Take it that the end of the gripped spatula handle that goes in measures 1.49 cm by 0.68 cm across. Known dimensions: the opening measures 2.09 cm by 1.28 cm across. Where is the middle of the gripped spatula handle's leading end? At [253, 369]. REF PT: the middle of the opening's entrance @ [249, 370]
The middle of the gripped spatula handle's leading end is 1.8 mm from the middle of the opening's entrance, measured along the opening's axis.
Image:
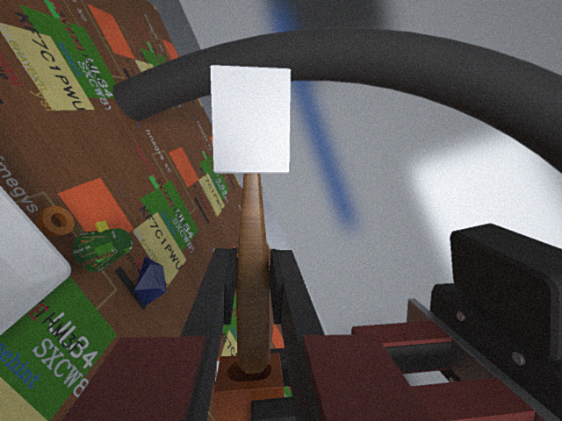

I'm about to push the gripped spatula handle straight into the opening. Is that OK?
Yes. It's lined up and straight, so guide it straight in.
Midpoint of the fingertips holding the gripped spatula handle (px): [253, 264]
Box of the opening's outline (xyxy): [227, 360, 271, 381]
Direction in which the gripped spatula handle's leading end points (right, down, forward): [-0.01, 0.99, 0.17]
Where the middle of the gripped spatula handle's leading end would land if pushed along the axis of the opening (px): [253, 373]
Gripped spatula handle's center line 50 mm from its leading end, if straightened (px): [252, 268]
